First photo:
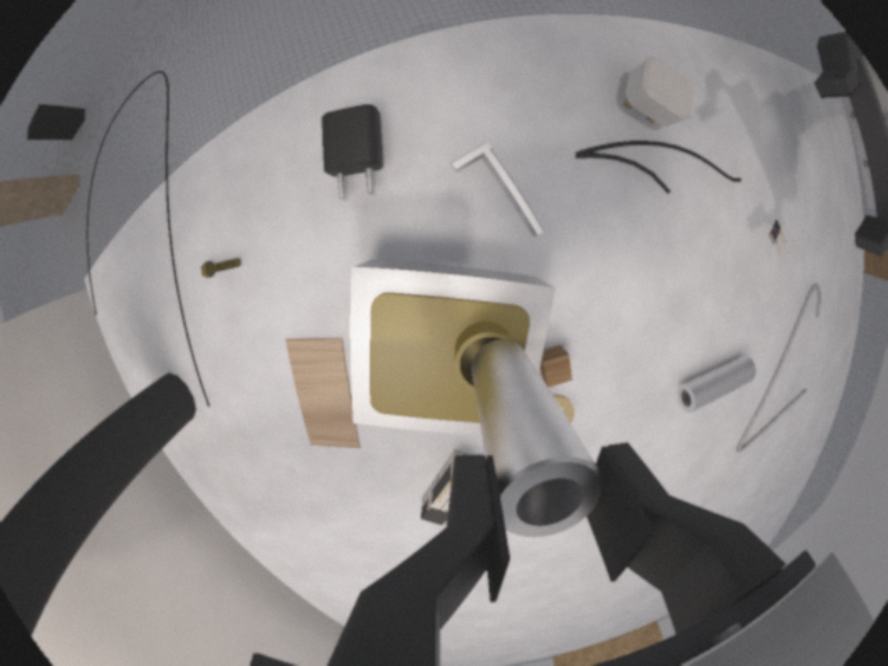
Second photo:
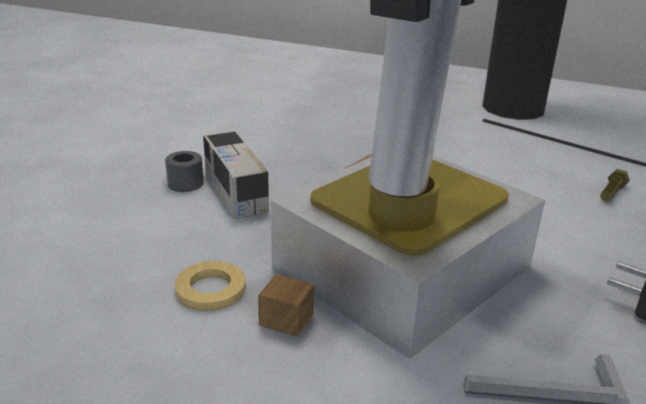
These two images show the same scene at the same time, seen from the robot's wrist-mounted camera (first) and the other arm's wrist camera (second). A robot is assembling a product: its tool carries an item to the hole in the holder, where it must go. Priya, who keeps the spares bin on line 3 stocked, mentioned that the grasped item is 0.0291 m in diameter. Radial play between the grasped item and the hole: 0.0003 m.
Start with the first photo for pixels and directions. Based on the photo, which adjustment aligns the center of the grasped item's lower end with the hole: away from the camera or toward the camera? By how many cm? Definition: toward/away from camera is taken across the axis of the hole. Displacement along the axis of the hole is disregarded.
0.26 cm toward
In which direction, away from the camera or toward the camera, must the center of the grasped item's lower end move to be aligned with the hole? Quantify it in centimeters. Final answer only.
0.26 cm toward
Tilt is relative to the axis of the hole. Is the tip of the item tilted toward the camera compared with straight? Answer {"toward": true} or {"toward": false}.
{"toward": false}
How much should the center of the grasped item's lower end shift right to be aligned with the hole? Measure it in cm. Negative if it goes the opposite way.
-0.52
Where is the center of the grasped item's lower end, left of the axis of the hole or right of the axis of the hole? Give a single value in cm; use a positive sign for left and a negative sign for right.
-0.52
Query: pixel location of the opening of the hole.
(488, 364)
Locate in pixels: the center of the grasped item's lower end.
(500, 367)
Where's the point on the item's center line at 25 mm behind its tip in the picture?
(508, 388)
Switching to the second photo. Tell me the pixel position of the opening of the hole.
(405, 181)
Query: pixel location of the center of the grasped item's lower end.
(397, 181)
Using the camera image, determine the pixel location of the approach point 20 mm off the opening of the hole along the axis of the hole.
(408, 145)
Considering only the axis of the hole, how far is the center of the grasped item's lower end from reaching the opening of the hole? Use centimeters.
0.23 cm
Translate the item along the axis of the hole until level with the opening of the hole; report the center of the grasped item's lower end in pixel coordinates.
(397, 185)
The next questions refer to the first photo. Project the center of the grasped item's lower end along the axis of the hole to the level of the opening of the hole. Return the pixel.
(499, 365)
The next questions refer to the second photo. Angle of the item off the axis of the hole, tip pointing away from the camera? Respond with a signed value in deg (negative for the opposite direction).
+1
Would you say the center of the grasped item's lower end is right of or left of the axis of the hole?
left
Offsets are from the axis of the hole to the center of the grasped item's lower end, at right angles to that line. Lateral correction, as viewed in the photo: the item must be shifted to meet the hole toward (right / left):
Right
